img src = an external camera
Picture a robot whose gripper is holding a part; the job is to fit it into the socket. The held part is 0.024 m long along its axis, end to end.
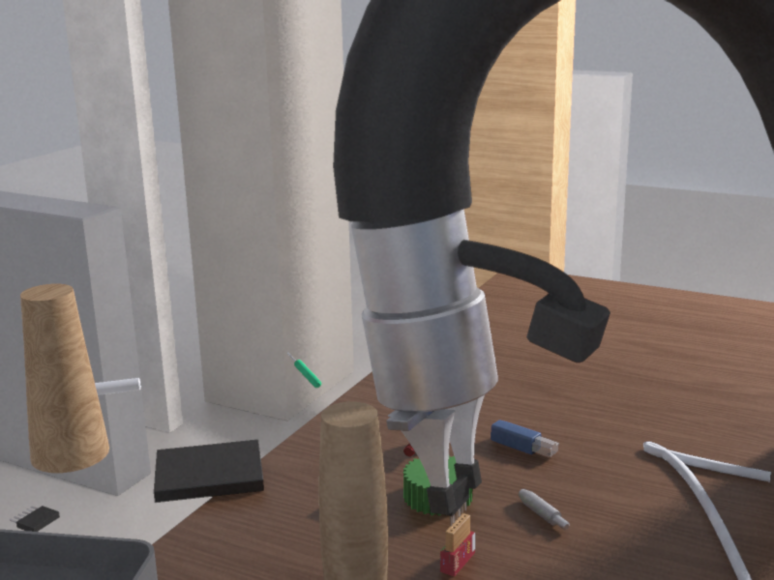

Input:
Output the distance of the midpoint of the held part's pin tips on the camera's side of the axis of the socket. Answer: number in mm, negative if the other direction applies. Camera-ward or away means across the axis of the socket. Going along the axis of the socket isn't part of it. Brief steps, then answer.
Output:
Lower end at (458, 517), socket at (457, 523)
Gap along the axis ≈ 4.4 mm
Pushed straight in, it lands at (458, 524)
Its miss has a component of 1.1 px toward the camera
Scale that way ≈ 0.94 px/mm
Offset = 1.1 / 0.94 = 1.2 mm
Answer: 1.2
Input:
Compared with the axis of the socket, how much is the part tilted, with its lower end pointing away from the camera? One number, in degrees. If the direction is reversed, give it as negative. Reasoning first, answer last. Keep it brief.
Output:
If it were straight, the part would be seen about 57° from end-on
It's seen about 54° from end-on
Its top leans 57 - 54 = 3° toward the camera, so its lower end points away from the camera
Answer: 3
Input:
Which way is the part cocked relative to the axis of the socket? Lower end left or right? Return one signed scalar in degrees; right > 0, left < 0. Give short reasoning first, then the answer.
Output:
Lower end at (458, 517)
20 mm back along its center line: (457, 489)
If it were straight, that would be at (458, 488)
The difference has a component of 1.0 px left
At about 1.72 px/mm, that's 1.0 / 1.72 = 0.6 mm
Its top leans asin(0.6 / 20) = 2° that way, so its lower end points right
Answer: 2
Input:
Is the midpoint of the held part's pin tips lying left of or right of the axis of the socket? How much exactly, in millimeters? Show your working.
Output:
Lower end at (458, 517), socket at (457, 523)
Gap along the axis ≈ 4.4 mm
Pushed straight in, it lands at (458, 524)
Its miss has a component of 0.3 px right
Scale that way ≈ 1.69 px/mm
Offset = 0.3 / 1.69 = 0.2 mm
Answer: Right, 0.2 mm
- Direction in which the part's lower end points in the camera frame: [0.05, 0.92, 0.39]
